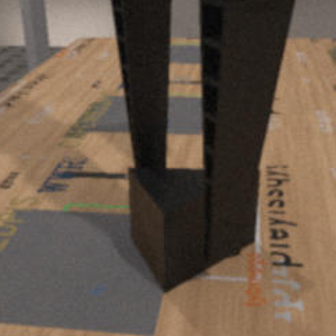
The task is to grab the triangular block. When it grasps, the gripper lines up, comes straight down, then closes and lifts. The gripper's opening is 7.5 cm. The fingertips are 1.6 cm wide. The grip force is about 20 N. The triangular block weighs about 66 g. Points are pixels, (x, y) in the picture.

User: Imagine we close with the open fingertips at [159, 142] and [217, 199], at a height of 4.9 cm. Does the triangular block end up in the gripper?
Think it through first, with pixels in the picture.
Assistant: Way in: clear.
Between the pads: nothing. They close 0.7 cm short of it.
Answer: No.
